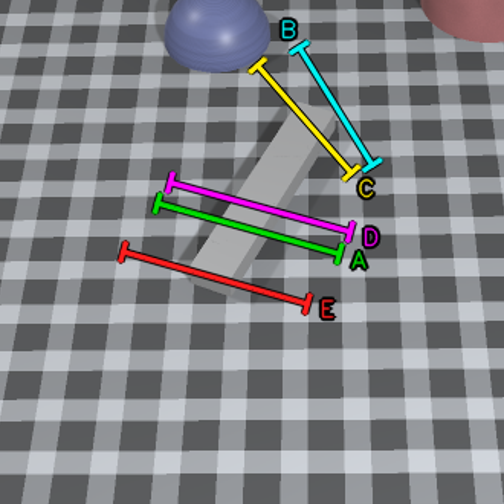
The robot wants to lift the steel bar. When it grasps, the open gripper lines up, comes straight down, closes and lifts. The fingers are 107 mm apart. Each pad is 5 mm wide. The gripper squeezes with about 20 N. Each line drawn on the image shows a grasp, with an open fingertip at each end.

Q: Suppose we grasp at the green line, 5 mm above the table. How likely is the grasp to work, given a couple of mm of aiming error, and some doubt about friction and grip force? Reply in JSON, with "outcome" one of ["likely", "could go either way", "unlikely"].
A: {"outcome": "likely"}
